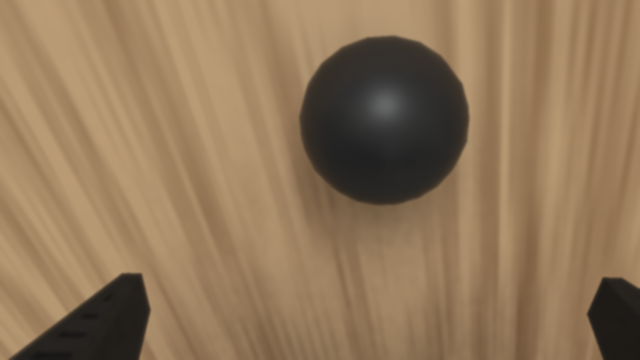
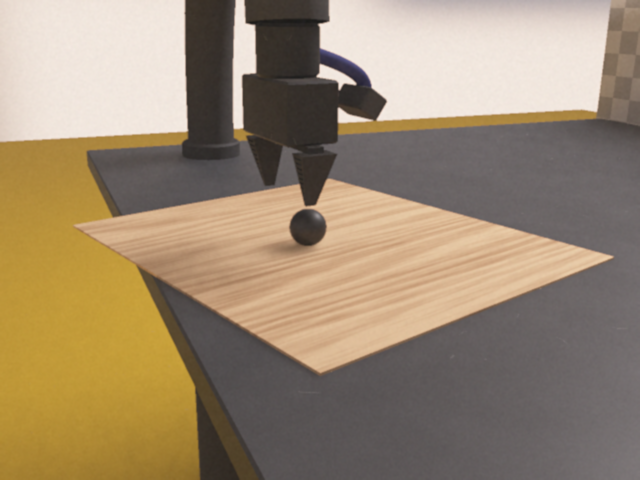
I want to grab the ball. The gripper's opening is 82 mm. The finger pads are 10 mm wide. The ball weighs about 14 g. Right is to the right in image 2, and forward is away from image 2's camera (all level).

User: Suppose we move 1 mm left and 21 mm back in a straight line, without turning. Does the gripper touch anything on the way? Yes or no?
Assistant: No
